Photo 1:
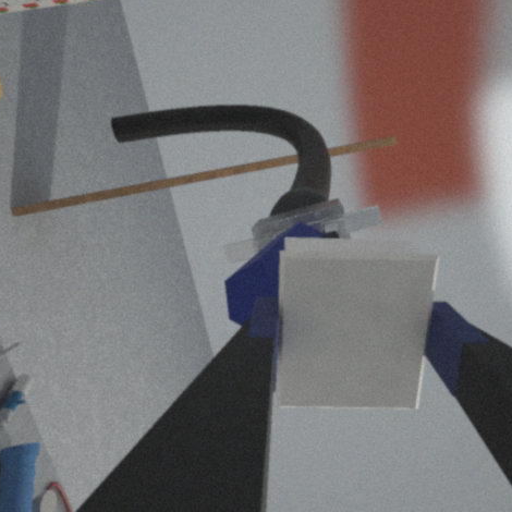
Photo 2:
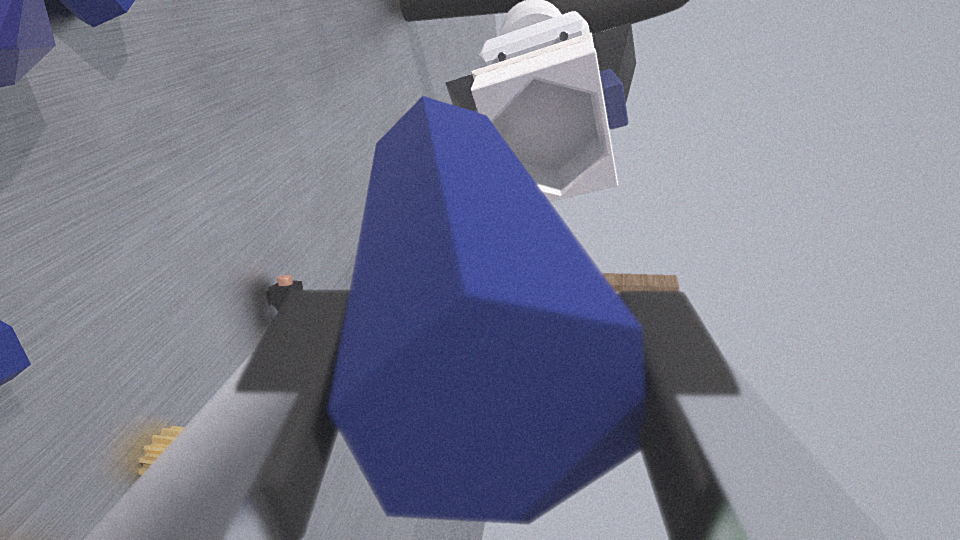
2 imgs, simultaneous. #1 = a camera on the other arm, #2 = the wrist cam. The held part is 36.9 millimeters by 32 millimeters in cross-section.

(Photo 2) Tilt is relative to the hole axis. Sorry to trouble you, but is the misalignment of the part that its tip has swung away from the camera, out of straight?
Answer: Yes

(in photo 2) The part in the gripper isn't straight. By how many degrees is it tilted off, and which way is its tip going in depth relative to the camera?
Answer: 6°, tip away from the camera

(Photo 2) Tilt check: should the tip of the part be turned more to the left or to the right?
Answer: right

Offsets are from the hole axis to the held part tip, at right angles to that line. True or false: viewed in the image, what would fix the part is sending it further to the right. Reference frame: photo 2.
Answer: True

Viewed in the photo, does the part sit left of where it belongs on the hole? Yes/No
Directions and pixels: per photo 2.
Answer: Yes

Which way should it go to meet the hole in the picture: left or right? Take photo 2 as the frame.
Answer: Right

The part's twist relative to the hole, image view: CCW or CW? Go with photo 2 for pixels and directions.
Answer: CW
